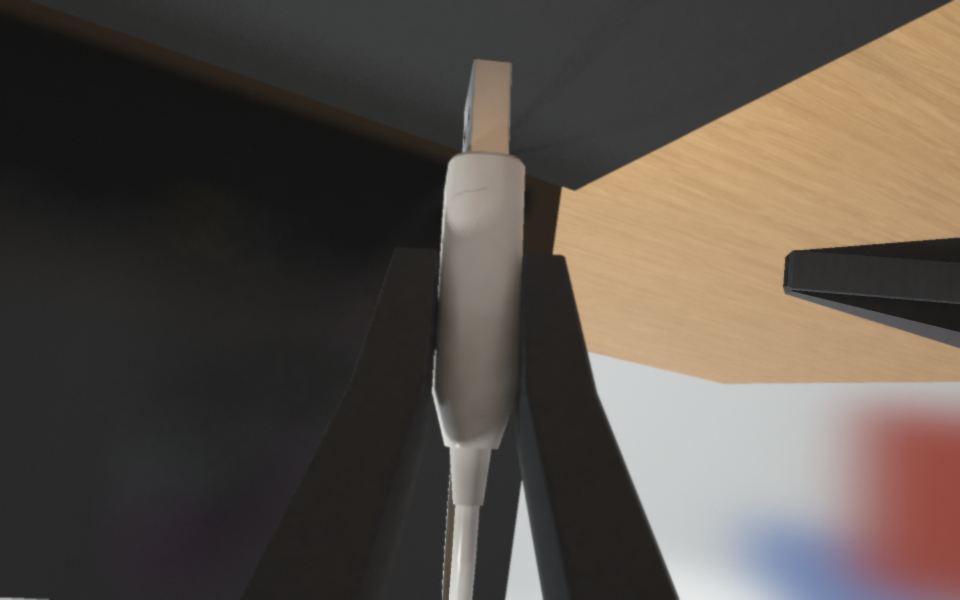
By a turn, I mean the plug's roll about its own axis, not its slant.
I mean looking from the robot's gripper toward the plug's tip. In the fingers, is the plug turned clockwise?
yes

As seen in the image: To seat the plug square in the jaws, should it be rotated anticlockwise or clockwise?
anticlockwise

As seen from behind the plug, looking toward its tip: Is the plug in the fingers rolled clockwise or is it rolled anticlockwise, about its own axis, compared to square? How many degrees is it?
clockwise, 6°

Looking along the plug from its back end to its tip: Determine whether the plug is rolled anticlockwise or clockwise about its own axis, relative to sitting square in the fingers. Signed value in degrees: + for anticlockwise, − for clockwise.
-6
